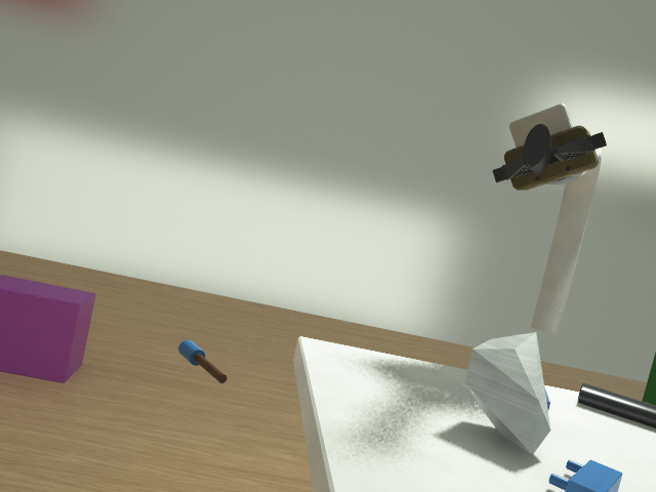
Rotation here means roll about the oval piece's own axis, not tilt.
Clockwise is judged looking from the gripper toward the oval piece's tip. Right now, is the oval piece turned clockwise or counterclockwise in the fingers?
Counterclockwise

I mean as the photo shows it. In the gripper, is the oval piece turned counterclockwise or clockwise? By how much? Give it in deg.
Clockwise, 30°

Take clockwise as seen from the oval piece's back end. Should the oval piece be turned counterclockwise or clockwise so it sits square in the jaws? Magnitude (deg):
Clockwise, 30°

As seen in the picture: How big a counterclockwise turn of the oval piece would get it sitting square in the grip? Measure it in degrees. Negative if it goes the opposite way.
30
